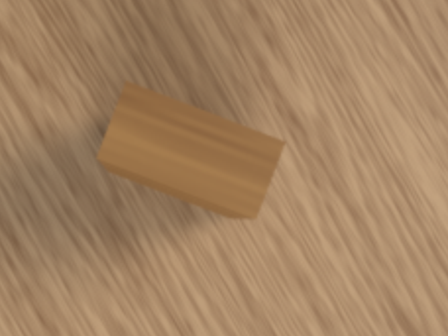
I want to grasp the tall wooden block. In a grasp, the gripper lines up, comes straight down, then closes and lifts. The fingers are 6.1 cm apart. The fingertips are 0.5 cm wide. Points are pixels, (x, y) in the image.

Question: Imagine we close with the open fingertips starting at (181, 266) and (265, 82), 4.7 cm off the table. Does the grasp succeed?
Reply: Yes
